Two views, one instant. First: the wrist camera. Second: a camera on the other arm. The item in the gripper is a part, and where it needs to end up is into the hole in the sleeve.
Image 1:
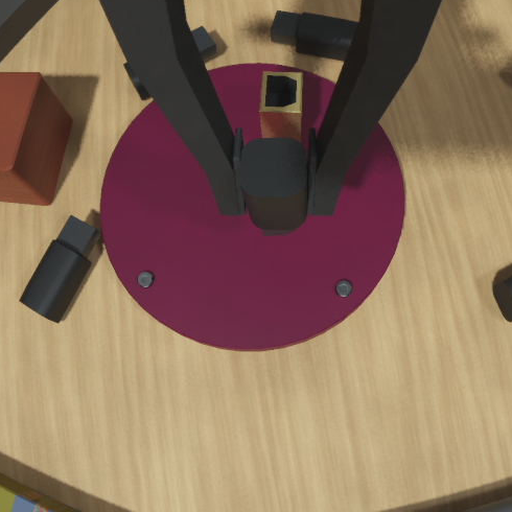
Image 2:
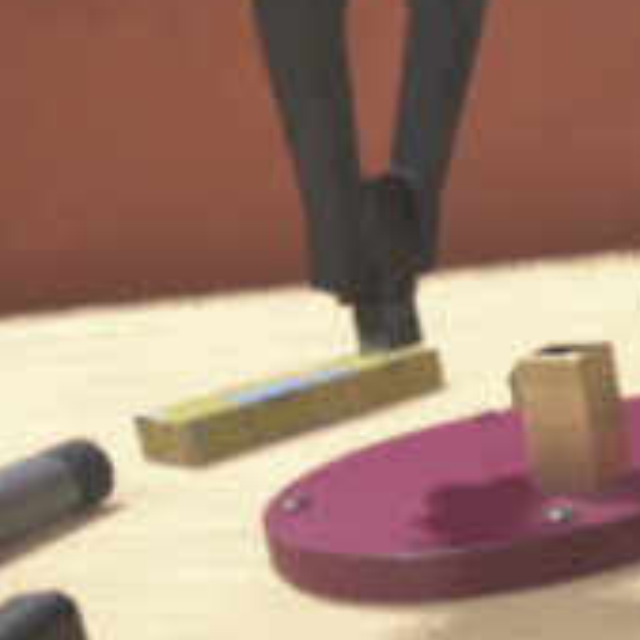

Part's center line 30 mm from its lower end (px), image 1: (274, 178)
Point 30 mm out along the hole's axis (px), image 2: (538, 203)
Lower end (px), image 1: (280, 216)
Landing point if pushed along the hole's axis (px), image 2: (390, 357)
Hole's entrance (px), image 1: (281, 91)
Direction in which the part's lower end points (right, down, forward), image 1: [0.03, 0.34, 0.94]
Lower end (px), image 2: (389, 349)
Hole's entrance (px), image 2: (562, 349)
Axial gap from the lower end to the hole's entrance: 2 mm
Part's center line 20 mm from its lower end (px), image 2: (370, 259)
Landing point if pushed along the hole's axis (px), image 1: (280, 218)
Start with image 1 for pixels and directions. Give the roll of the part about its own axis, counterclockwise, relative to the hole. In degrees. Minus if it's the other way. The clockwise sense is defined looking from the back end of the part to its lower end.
2
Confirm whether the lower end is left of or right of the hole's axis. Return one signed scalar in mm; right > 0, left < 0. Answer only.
-3
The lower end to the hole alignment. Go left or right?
Right
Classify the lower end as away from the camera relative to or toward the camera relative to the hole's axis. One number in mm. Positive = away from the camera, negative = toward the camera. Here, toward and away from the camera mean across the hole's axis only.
-45
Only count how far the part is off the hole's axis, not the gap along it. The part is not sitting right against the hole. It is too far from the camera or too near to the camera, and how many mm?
Too near to the camera, by 45 mm.
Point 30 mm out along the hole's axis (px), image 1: (278, 35)
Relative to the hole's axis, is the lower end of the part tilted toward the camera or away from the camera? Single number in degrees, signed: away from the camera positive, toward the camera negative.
1
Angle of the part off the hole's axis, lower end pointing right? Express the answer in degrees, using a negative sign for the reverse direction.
1
